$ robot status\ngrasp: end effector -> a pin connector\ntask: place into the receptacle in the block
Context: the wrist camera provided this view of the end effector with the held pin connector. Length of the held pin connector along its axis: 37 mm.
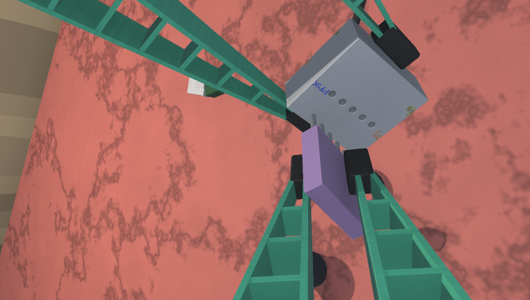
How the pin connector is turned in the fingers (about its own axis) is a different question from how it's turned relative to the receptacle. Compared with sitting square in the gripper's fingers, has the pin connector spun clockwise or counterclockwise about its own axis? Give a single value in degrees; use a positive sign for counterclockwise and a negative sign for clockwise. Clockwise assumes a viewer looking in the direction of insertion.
28
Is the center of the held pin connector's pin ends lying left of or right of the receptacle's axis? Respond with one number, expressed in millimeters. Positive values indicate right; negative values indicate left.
-10
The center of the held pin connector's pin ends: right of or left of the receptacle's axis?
left
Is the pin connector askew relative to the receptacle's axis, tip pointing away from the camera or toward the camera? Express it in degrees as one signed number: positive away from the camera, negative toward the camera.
0
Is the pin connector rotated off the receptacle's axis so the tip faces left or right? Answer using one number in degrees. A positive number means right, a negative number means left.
3
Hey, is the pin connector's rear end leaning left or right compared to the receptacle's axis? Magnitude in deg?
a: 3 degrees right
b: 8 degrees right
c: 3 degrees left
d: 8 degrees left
c
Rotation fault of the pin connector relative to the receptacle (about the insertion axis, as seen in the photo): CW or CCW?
CW
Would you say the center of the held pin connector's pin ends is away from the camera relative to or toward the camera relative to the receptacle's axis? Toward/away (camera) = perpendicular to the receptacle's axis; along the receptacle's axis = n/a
away
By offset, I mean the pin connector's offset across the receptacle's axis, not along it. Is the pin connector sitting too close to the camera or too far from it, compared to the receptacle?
Too far
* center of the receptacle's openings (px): [352, 110]
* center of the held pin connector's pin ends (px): [328, 134]
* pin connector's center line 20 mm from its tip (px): [333, 173]
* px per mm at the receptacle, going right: 2.9
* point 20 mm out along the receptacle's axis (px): [363, 146]
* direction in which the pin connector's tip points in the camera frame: [0.04, -0.65, 0.76]
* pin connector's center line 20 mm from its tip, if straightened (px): [336, 172]
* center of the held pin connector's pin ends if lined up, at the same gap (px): [353, 114]
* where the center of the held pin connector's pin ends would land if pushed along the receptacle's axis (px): [328, 130]
